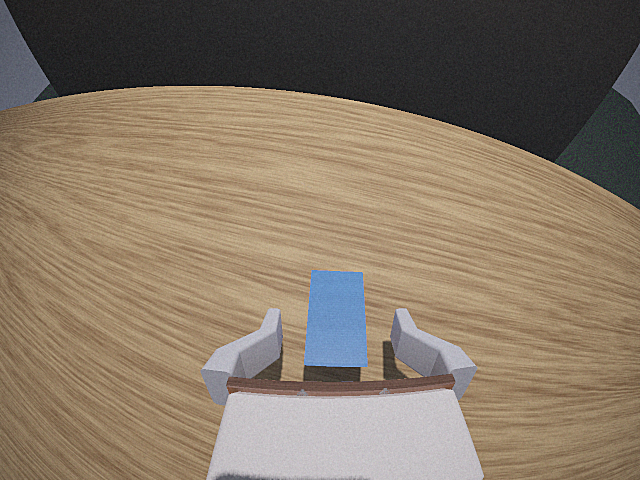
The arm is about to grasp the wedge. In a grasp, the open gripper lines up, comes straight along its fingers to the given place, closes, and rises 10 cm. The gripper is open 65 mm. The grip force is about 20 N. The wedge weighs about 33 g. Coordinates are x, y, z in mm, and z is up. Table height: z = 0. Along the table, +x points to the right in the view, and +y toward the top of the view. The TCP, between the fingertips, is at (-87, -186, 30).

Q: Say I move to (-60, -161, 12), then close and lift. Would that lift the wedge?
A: No

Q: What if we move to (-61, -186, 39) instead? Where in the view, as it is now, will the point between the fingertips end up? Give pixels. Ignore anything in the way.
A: (384, 321)
